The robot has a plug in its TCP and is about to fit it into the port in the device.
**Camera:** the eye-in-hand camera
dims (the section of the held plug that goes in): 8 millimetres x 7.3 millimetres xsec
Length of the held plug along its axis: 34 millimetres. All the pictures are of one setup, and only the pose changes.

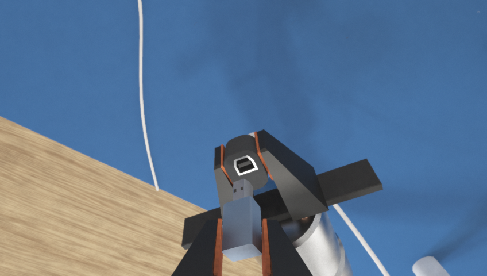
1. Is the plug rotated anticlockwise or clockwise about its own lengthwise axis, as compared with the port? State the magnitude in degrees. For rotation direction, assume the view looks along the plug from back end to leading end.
3° anticlockwise
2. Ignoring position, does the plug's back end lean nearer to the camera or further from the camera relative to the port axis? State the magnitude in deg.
12° further
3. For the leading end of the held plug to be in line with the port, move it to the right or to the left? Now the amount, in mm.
1.1 mm right
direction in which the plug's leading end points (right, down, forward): [0.00, -0.66, 0.75]

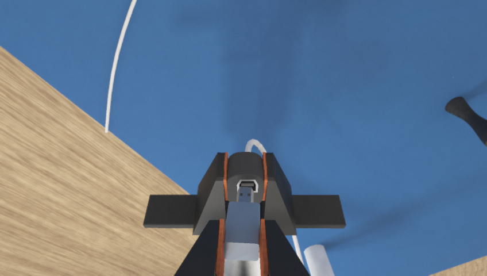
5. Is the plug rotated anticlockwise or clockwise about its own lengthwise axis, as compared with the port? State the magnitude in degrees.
0°
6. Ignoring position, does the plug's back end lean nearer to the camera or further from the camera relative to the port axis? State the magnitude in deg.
10° nearer
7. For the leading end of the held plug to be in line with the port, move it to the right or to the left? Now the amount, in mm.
1.0 mm right
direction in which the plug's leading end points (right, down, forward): [0.06, -0.50, 0.86]

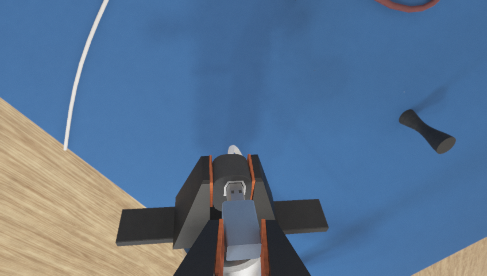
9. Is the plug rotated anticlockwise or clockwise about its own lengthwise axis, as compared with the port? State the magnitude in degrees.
0°
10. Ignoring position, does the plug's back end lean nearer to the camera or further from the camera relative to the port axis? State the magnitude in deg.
0°
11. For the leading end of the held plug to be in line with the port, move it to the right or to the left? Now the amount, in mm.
0.1 mm right
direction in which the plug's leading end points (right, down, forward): [-0.13, -0.58, 0.80]

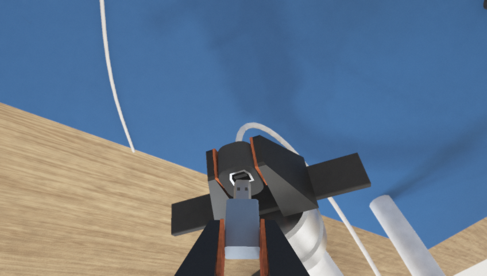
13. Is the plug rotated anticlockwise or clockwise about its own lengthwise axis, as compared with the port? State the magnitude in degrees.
20° clockwise
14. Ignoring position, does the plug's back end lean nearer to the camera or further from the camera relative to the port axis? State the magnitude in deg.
4° nearer
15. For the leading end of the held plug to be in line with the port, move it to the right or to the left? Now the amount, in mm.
0.5 mm left
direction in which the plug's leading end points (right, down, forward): [0.00, -0.66, 0.75]

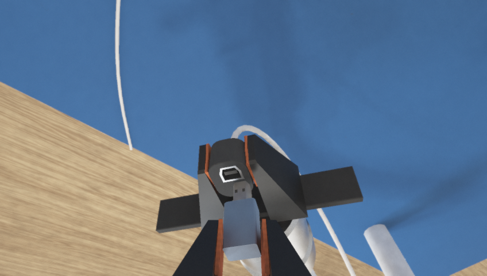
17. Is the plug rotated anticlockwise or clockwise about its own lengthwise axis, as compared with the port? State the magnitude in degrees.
2° clockwise
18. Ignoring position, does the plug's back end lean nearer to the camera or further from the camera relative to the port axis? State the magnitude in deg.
3° nearer
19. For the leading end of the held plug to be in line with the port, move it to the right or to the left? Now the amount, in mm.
5.4 mm left
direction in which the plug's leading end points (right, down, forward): [-0.01, -0.62, 0.78]

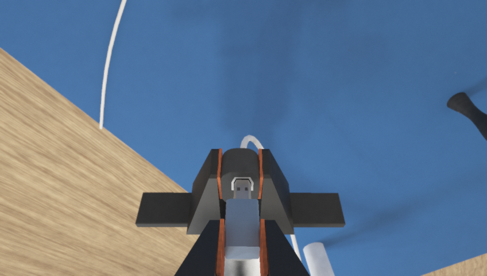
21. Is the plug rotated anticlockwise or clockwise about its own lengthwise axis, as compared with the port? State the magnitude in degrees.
0°
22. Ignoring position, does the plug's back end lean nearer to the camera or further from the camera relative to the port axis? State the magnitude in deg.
0°
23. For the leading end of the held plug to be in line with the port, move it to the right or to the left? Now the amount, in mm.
0.0 mm
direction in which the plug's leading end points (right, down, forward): [0.00, -0.66, 0.75]
